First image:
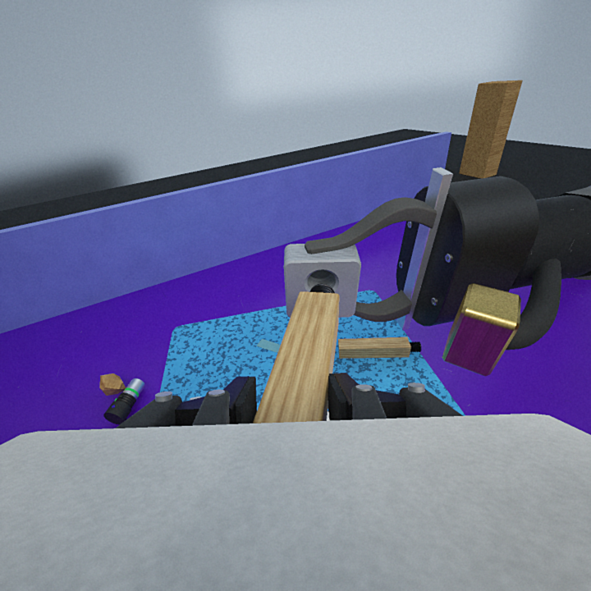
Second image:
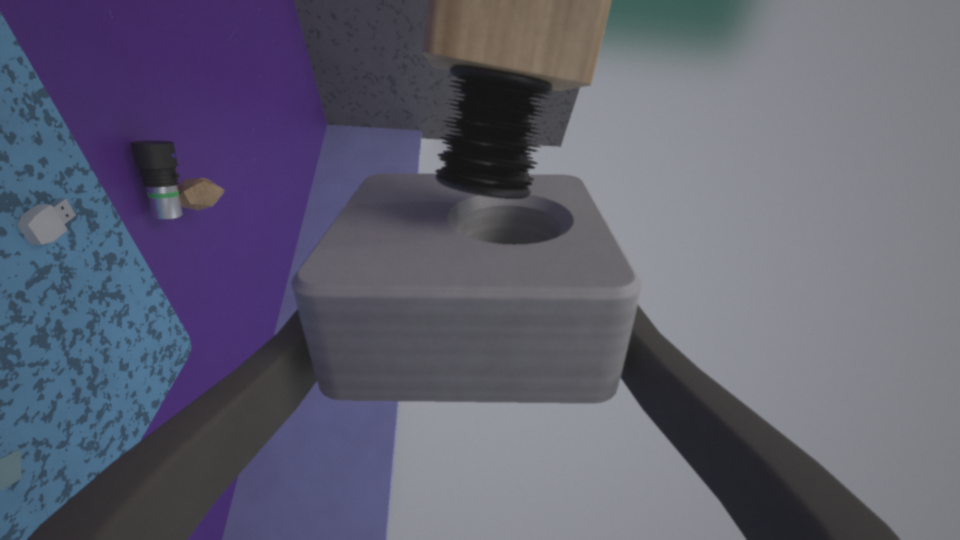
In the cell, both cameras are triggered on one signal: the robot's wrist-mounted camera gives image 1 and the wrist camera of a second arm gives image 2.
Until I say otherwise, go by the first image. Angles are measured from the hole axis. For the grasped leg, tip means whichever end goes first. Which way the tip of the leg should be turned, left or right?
It should be turned to the left.
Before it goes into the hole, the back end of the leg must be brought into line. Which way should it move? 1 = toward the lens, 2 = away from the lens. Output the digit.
2
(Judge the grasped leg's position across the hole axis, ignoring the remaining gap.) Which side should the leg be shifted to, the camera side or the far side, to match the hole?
The camera side, 4.6 mm.
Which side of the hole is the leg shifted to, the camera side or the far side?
The far side, 4.6 mm.
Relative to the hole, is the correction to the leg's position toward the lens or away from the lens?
Toward the lens
